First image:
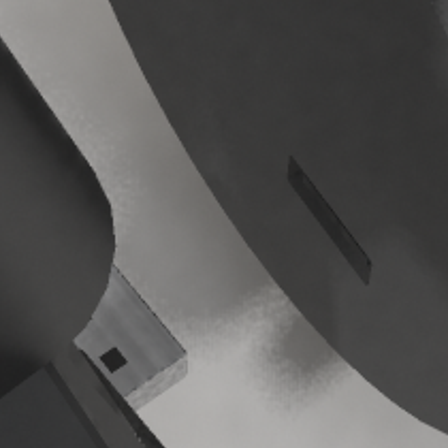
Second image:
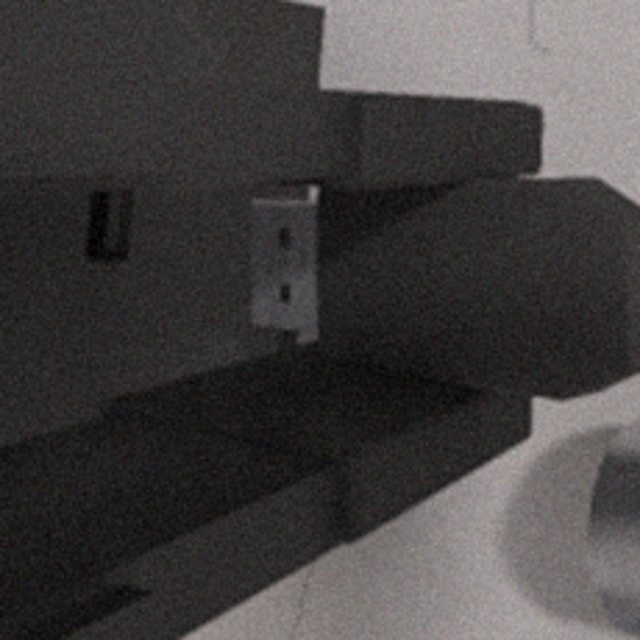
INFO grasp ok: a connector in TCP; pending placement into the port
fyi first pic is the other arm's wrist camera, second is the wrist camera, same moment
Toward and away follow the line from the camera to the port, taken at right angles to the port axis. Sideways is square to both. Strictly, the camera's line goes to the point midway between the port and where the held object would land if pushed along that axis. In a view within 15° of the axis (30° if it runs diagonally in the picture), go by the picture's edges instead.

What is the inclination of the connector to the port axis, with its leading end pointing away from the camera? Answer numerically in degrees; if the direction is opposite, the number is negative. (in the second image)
2
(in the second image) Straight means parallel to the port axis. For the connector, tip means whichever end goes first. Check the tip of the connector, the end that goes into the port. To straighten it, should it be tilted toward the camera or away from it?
Toward the camera
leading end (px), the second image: [268, 261]
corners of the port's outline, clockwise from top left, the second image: [95, 144], [138, 147], [127, 263], [84, 264]
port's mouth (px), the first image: [328, 220]
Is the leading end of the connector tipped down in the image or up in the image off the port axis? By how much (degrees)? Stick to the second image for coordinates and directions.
down, 4°
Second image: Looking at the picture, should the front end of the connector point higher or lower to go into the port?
higher
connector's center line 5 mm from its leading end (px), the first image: [102, 345]
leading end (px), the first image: [147, 315]
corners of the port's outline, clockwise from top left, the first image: [289, 153], [372, 262], [367, 287], [286, 179]
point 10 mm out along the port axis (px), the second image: [163, 213]
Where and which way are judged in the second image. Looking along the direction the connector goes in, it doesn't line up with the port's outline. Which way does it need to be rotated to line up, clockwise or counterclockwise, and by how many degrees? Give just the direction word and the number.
clockwise 3
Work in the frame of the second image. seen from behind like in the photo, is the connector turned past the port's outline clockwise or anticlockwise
anticlockwise
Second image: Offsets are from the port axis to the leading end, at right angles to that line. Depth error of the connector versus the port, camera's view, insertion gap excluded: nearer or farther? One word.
farther
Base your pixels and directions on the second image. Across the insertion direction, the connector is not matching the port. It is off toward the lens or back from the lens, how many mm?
Back from the lens, 9.2 mm.
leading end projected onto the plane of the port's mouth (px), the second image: [180, 244]
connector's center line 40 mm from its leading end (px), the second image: [581, 286]
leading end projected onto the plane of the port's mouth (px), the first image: [295, 228]
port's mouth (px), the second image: [111, 204]
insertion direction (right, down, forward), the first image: [0.85, -0.42, 0.31]
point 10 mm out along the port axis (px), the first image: [234, 275]
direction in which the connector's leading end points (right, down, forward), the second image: [-0.72, 0.04, 0.69]
